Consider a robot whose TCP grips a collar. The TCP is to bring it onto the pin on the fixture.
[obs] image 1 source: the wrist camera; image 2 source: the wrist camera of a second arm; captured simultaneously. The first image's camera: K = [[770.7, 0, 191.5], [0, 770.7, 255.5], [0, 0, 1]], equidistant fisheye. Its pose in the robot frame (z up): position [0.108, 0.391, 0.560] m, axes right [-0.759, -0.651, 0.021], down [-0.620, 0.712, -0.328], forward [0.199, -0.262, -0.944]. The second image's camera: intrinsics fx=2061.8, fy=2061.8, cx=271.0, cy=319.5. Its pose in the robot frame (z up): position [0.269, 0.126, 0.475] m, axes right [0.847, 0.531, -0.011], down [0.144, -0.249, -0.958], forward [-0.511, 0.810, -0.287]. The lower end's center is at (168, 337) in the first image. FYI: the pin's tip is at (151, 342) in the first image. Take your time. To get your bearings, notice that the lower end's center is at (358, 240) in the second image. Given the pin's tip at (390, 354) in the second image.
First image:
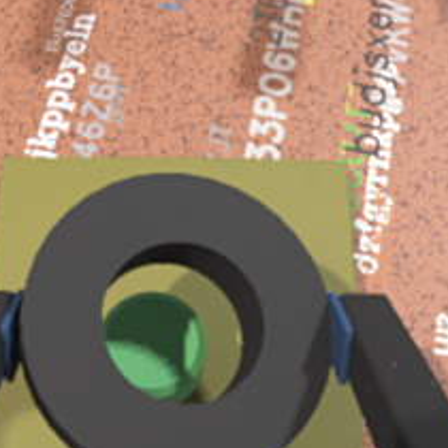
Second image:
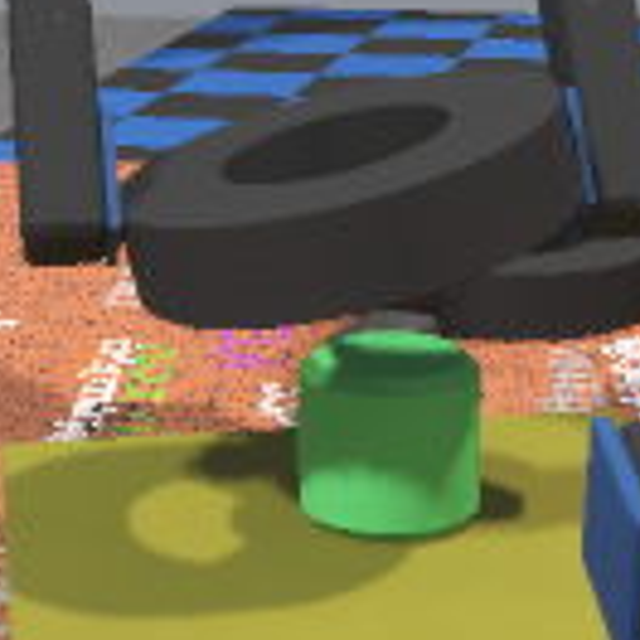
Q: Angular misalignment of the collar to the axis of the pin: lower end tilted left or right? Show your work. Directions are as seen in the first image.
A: Lower end at (168, 337)
10 mm back along its center line: (180, 326)
If it were straight, that would be at (167, 326)
The difference has a component of 12.2 px right
At about 5.11 px/mm, that's 12.2 / 5.11 = 2.4 mm
Its upper end leans asin(2.4 / 10) = 14° that way, so its lower end points left
Answer: left
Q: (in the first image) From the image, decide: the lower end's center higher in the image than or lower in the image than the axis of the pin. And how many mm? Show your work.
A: Lower end at (168, 337), pin at (151, 342)
Gap along the axis ≈ 15.9 mm
Pushed straight on, it lands at (168, 353)
Its miss has a component of 11.1 px toward the bottom of the picture
Scale that way ≈ 4.27 px/mm
Offset = 11.1 / 4.27 = 2.6 mm
Answer: 2.6 mm lower
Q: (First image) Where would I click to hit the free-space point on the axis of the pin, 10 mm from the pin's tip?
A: (149, 332)
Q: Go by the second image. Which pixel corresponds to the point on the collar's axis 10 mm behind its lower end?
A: (341, 171)
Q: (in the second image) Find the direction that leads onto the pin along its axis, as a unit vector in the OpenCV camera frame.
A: [0.01, 0.96, 0.29]
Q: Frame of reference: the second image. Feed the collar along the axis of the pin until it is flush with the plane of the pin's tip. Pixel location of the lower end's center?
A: (358, 350)
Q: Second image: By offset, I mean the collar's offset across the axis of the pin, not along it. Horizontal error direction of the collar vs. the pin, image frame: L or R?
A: L
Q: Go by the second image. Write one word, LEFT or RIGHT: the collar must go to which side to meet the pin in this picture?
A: RIGHT
